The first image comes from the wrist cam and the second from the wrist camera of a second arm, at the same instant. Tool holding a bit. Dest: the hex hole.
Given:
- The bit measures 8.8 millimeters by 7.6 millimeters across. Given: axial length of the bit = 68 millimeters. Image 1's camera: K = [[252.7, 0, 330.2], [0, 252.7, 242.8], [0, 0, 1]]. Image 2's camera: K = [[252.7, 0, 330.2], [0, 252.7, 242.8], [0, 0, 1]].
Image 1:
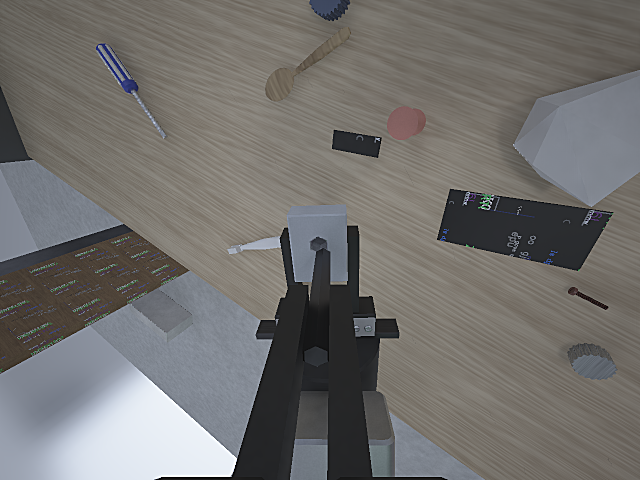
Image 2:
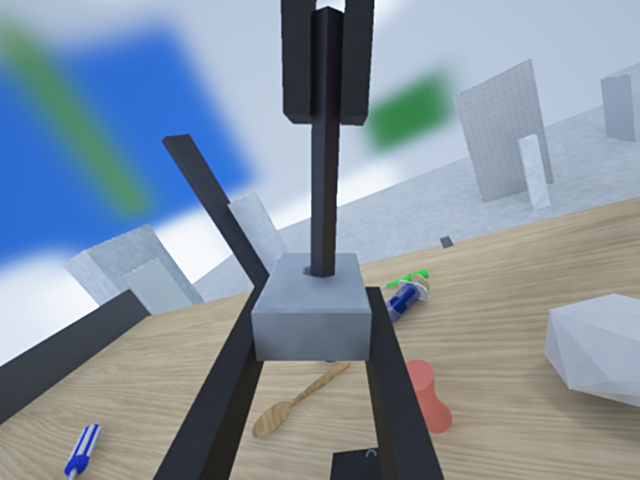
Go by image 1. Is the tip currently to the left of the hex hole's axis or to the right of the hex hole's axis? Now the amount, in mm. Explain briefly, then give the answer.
Tip at (323, 255), hex hole at (318, 245)
Gap along the axis ≈ 1.4 mm
Pushed straight in, it lands at (323, 253)
Its miss has a component of 5.8 px to the right
Scale that way ≈ 1.87 px/mm
Offset = 5.8 / 1.87 = 3.1 mm
=> Right, 3.1 mm

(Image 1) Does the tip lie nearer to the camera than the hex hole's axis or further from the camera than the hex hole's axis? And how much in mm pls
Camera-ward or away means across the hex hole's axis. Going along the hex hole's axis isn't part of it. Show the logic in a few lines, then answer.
Image 1: tip at (323, 255), hex hole at (318, 245)
Image 2: tip at (322, 273), hex hole at (316, 270)
Let g be the gap along the axis, d the offset away from image 1's camera, and s the offset to the right in image 1
s ≈ 3.1 mm
In image 1 it looks 4.7 mm out along the axis: 0.45 g + 0.89 d - 0.02 s = 4.7
In image 2 it looks -0.9 mm out along the axis: 0.91 g - 0.41 d - 0.1 s = -0.9
Solving: g = 1.4 mm, d = 4.6 mm
=> Further, 4.6 mm

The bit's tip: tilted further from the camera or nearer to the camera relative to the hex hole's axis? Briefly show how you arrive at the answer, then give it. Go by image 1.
Tip at (323, 255)
50 mm back along its center line: (319, 315)
If it were straight, that would be at (315, 322)
The difference has a component of 6.8 px nearer to the camera
At about 2.18 px/mm, that's 6.8 / 2.18 = 3.1 mm
Its back end leans asin(3.1 / 50) = 4° that way, so its tip points further from the camera
=> Further
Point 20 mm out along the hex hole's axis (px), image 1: (315, 264)
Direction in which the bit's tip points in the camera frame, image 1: [0.00, -0.38, 0.93]
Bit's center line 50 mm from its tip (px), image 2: (326, 97)
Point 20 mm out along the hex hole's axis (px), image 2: (315, 212)
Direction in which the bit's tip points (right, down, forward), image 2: [-0.03, 0.96, 0.27]
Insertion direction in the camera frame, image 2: [0.00, 0.95, 0.32]
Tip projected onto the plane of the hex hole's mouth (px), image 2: (322, 277)

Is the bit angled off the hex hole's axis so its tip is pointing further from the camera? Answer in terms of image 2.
No
